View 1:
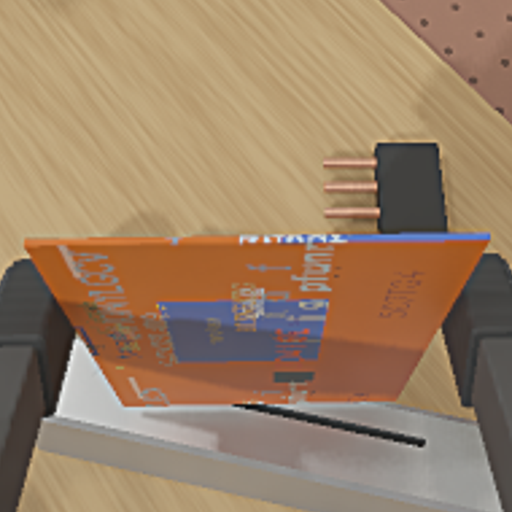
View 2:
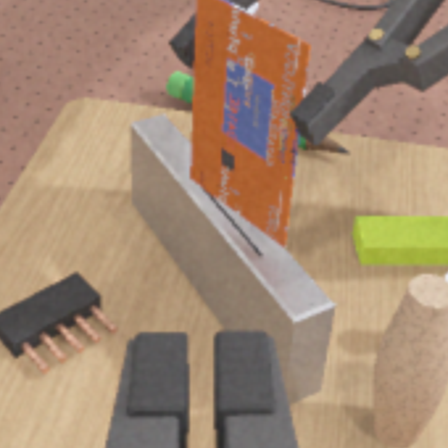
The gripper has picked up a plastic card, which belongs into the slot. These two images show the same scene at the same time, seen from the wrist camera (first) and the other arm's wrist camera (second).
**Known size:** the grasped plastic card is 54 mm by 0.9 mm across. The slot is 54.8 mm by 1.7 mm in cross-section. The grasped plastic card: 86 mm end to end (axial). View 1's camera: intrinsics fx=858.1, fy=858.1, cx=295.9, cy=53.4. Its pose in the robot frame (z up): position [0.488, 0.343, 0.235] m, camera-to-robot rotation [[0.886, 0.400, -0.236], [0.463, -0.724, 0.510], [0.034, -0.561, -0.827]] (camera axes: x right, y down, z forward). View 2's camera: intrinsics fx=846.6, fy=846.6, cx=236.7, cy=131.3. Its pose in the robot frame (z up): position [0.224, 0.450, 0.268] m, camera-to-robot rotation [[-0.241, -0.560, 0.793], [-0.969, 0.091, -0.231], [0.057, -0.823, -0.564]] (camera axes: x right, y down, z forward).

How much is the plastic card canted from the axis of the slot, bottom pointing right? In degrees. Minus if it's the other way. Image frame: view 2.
0
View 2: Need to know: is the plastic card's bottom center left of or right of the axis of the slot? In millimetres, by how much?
Right, 4 mm
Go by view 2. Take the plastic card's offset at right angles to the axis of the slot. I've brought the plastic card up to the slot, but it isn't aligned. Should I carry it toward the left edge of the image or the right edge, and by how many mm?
The left edge, 4 mm
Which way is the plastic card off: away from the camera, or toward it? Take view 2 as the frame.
toward
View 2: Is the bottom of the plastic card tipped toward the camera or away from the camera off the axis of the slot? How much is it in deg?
0 degrees
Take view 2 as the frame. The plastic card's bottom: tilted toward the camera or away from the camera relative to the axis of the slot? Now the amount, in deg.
0 degrees
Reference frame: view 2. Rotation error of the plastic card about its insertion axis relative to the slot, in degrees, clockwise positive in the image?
-13
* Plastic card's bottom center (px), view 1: x=260, y=402
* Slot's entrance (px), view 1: x=292, y=414
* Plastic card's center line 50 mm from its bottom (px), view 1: x=260, y=329
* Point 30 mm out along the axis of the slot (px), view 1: x=297, y=378
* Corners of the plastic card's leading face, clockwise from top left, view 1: x=131, y=402, x=388, y=397, x=389, y=401, x=131, y=407
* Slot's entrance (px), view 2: x=226, y=214
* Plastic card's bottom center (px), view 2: x=235, y=211
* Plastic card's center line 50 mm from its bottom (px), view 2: x=243, y=104
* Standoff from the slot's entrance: 6 mm
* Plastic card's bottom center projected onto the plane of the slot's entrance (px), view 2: x=234, y=223
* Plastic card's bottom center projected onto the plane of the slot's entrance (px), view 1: x=260, y=408
